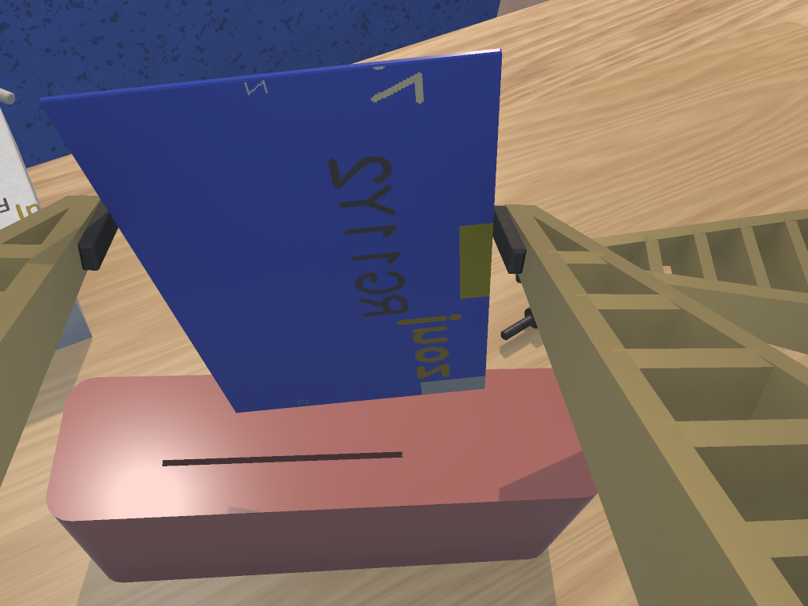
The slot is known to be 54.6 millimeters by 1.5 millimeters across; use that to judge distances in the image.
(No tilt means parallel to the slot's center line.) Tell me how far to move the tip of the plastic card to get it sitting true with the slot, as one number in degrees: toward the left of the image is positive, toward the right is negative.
10°
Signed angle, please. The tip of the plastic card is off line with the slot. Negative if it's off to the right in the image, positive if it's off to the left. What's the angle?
-10°
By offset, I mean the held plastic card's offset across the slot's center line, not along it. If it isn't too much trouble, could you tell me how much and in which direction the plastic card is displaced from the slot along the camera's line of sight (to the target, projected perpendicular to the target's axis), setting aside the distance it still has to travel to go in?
6 mm away from the camera
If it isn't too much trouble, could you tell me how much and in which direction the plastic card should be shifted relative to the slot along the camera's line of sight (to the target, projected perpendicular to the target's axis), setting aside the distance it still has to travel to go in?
6 mm toward the camera
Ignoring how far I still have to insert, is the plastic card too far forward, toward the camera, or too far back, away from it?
It's too far back.
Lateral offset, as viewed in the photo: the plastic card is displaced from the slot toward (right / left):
Right
